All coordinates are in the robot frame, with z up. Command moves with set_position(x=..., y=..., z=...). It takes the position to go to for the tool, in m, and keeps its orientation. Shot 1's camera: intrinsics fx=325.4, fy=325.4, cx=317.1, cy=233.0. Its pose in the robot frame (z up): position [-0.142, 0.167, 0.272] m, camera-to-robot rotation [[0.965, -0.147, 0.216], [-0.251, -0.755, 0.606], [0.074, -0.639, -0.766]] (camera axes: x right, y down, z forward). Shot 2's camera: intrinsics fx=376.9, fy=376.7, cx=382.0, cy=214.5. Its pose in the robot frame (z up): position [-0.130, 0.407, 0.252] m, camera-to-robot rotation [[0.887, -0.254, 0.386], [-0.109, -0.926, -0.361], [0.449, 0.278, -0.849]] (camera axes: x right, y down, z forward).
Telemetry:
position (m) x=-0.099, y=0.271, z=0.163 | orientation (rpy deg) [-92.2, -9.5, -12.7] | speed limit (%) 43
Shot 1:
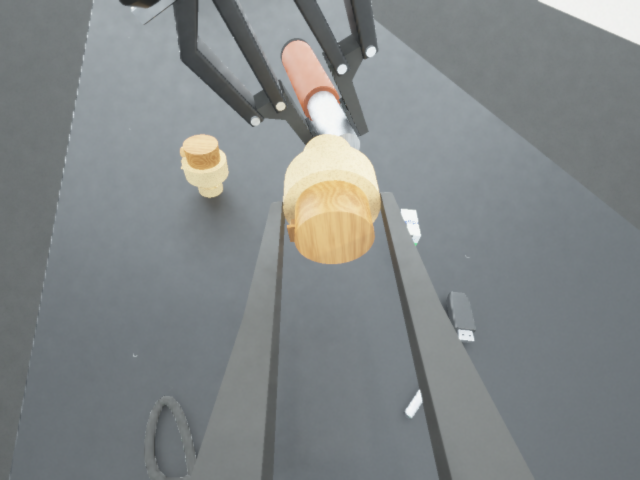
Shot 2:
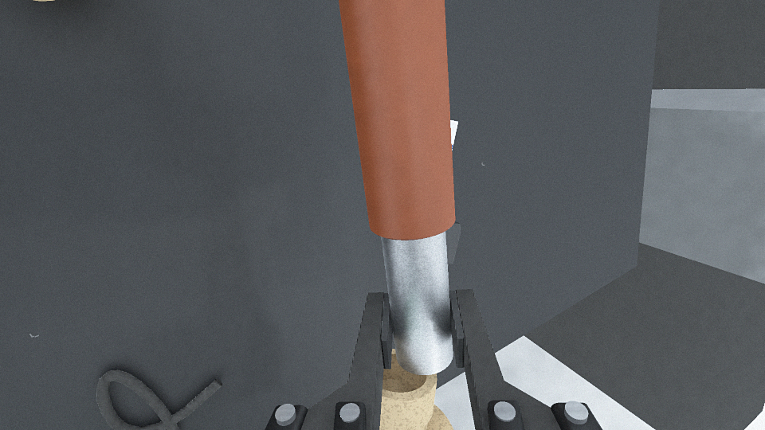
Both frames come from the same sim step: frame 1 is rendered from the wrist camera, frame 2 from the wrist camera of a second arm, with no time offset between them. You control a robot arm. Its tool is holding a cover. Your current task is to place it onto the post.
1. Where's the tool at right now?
x=-0.099, y=0.271, z=0.163

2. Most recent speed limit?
43%
